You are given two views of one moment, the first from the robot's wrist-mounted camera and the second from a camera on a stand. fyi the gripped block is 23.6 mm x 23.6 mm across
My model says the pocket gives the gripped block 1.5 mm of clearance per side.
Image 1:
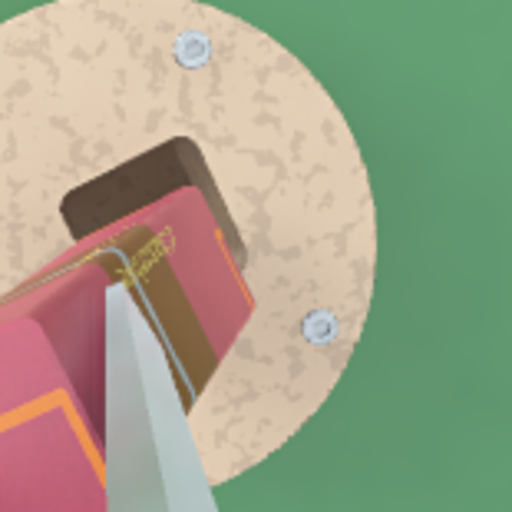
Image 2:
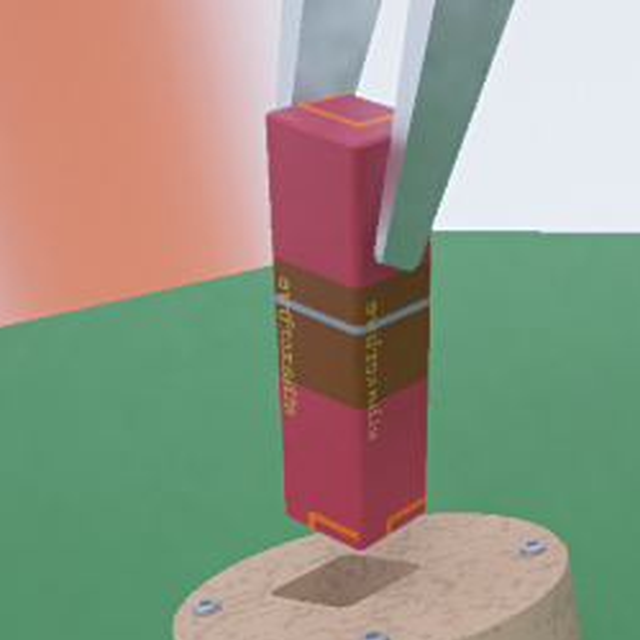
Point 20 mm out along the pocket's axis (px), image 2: [328, 498]
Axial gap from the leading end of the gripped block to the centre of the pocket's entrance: 14.6 mm
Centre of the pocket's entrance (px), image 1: [154, 232]
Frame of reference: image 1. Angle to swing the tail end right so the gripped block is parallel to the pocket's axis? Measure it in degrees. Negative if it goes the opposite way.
18
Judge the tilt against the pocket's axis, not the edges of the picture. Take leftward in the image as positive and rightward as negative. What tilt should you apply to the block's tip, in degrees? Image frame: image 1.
18°
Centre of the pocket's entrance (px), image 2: [346, 579]
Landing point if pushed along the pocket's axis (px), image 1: [156, 265]
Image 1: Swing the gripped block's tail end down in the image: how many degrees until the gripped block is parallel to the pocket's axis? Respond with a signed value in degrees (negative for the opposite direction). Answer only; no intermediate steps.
-5
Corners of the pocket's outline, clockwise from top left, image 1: [52, 198], [190, 128], [254, 266], [118, 333]
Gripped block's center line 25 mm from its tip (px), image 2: [355, 417]
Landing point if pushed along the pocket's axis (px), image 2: [369, 571]
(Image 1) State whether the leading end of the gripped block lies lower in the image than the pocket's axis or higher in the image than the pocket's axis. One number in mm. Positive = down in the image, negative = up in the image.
5.8
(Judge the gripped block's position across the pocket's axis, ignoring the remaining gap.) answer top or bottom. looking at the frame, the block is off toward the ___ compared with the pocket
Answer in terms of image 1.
bottom
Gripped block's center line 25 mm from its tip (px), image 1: [130, 311]
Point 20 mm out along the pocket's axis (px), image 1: [166, 244]
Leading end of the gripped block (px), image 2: [356, 513]
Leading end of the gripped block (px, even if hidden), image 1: [165, 276]
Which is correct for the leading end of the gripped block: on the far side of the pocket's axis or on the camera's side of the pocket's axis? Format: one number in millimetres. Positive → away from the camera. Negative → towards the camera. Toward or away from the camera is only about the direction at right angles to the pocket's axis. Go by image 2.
2.0
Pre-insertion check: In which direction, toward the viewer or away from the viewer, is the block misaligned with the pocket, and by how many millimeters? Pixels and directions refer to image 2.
Away from the viewer, 2.0 mm
